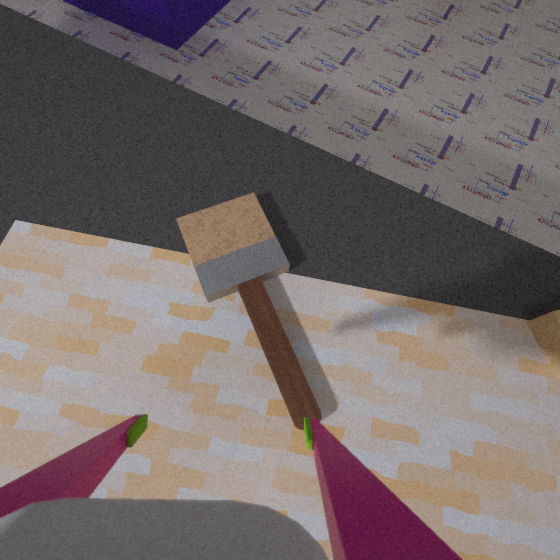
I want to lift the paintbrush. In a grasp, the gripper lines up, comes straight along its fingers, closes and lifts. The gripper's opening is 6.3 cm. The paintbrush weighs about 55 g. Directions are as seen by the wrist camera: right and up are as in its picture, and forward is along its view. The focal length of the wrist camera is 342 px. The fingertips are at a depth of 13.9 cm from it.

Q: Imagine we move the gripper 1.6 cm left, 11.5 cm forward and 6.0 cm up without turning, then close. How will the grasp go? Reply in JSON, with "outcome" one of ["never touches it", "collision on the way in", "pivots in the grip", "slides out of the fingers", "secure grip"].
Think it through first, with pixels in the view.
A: Open fingertips: [187, 275] and [272, 277]
Their height above the table: 0.7 cm
Way in: clear.
The fingers overlap it by 0.7 cm from their tips.
Width at the pads: 5.0 cm
Once gripped, the pads press on it about 25° from head-on.
Weight: about 55 g
Center of mass: [246, 277]
The pads can hold that.
Answer: {"outcome": "secure grip"}
